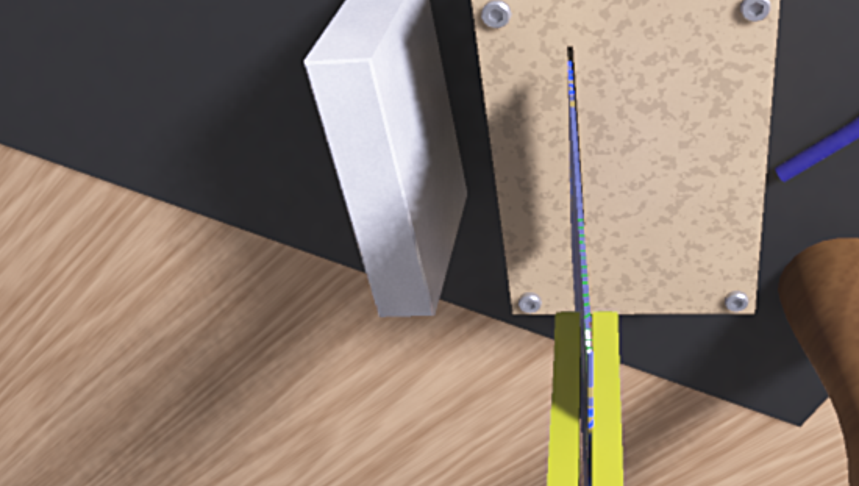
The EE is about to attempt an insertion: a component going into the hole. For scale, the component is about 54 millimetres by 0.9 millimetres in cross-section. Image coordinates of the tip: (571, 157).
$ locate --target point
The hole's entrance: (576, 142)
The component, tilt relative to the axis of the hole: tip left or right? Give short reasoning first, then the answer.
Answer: Tip at (571, 157)
50 mm back along its center line: (580, 305)
If it were straight, that would be at (556, 301)
The difference has a component of 24.5 px right
At about 5.08 px/mm, that's 24.5 / 5.08 = 4.8 mm
Its tail end leans asin(4.8 / 50) = 6° that way, so its tip points left
Answer: Left
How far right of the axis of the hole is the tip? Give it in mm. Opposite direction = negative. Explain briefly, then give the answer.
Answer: Tip at (571, 157), hole at (576, 142)
Gap along the axis ≈ 8.3 mm
Pushed straight in, it lands at (572, 138)
Its miss has a component of 3.7 px left
Scale that way ≈ 3.93 px/mm
Offset = 3.7 / 3.93 = 0.9 mm
Answer: -0.9
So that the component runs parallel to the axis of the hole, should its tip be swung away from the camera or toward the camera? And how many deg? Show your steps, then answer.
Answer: If it were straight, the component would be seen about 35° from end-on
It's seen about 36° from end-on
Its tail end leans 36 - 35 = 1° away from the camera, so its tip points toward the camera
Answer: 1 degree away
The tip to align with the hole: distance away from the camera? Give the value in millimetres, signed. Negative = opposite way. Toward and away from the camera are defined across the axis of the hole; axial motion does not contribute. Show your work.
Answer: Tip at (571, 157), hole at (576, 142)
Gap along the axis ≈ 8.3 mm
Pushed straight in, it lands at (572, 138)
Its miss has a component of 3.0 px toward the camera
Scale that way ≈ 3.28 px/mm
Offset = 3.0 / 3.28 = 0.9 mm
Answer: 0.9
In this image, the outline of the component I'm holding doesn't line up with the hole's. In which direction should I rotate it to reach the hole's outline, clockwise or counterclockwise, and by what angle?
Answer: Counterclockwise, 3°.
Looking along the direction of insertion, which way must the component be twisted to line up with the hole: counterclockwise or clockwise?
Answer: counterclockwise
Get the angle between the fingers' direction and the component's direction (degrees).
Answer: 3
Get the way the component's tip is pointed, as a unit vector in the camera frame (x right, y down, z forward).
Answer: [-0.06, -0.56, 0.83]
